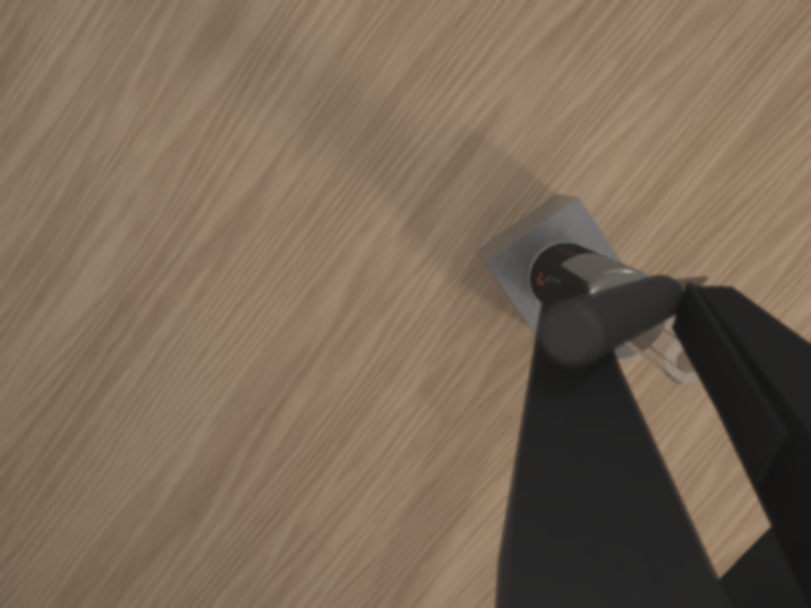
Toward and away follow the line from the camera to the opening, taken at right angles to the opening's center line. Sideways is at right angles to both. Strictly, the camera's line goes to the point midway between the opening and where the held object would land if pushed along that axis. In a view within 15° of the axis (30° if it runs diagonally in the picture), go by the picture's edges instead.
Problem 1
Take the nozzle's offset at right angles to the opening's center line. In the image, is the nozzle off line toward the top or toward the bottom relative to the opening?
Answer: Toward the top
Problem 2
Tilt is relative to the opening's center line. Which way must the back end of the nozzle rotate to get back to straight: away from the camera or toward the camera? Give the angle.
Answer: Away from the camera, 33°
